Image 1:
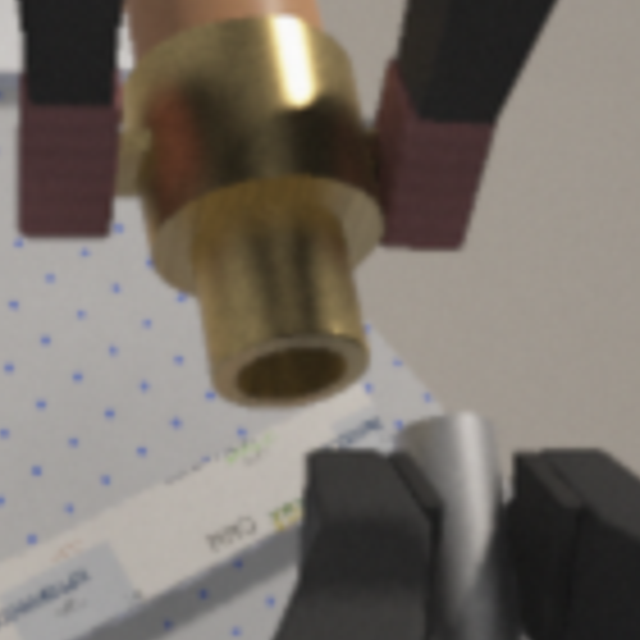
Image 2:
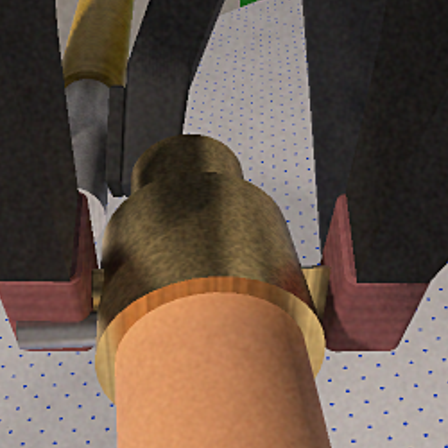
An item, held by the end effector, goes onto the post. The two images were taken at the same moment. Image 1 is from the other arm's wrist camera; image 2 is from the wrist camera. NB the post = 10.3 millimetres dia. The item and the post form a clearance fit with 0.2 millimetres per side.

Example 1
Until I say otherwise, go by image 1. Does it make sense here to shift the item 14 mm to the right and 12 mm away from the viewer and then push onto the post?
Not yet. Tilt the item's tail end 3.7 deg to the right and 2.6 deg toward the viewer, pivoting on its leading end. Then make that move, and guide it straight on.
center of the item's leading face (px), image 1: (291, 374)
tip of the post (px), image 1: (443, 434)
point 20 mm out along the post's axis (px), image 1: (416, 253)
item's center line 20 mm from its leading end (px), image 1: (257, 193)
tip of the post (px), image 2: (69, 217)
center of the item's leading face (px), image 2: (186, 180)
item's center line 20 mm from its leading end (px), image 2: (200, 281)
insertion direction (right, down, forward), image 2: [-0.07, -0.60, 0.80]
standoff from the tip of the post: 3 mm
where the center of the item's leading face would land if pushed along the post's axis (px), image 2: (186, 169)
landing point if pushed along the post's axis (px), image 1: (294, 403)
